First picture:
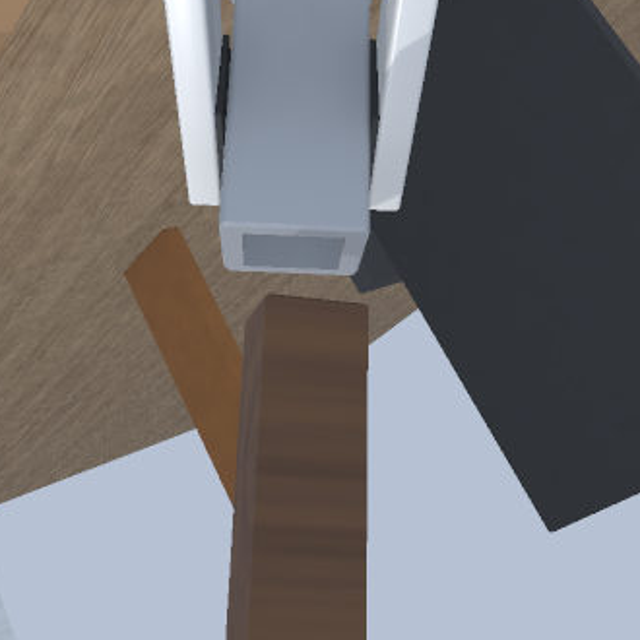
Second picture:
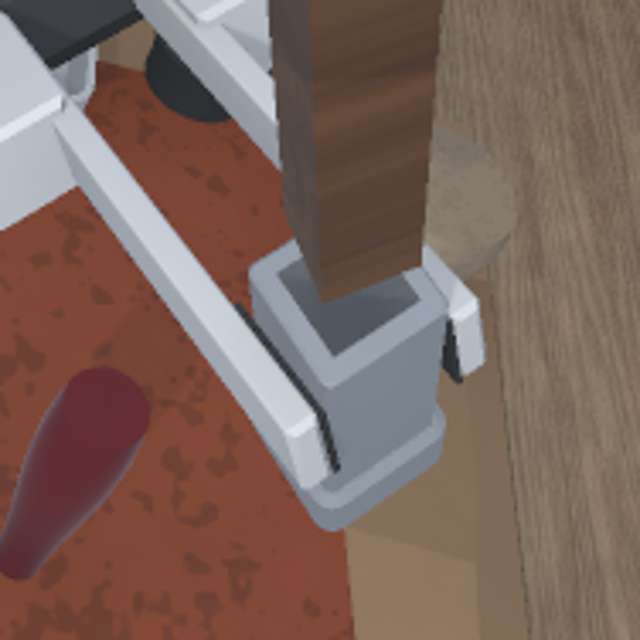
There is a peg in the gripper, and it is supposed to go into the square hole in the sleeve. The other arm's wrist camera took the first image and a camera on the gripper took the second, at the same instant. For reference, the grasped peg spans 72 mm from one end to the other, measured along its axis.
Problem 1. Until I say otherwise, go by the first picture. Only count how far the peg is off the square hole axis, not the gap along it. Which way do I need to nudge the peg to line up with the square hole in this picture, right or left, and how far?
Left, 1 mm

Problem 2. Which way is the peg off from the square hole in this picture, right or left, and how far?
Right, 1 mm

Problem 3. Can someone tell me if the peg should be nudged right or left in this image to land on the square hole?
It should be nudged left.

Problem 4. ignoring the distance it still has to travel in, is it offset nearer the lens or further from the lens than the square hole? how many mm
nearer the lens, 1 mm

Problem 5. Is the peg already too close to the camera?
Yes
